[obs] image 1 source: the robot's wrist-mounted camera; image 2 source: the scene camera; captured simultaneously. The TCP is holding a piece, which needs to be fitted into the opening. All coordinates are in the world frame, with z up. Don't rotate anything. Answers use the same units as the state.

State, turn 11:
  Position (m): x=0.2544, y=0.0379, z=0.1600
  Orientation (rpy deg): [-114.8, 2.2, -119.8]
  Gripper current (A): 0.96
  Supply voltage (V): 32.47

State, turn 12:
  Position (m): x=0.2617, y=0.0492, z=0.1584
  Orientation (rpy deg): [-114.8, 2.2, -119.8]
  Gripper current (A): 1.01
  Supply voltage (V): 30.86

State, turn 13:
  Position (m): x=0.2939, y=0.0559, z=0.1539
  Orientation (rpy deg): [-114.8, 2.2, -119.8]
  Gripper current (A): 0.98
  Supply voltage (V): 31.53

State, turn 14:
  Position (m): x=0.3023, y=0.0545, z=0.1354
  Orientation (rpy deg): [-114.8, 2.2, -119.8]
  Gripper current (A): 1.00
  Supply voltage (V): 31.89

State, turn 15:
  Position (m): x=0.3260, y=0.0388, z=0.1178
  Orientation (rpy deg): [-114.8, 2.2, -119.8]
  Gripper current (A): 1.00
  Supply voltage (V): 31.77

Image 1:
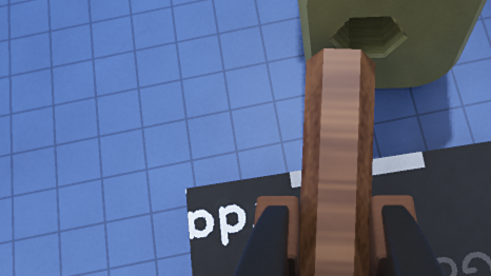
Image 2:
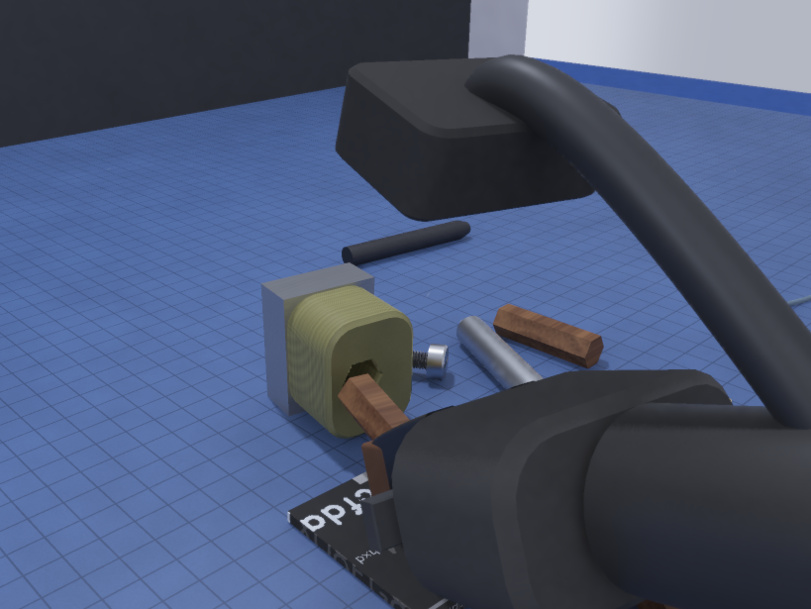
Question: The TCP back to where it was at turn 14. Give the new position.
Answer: x=0.3023, y=0.0545, z=0.1354
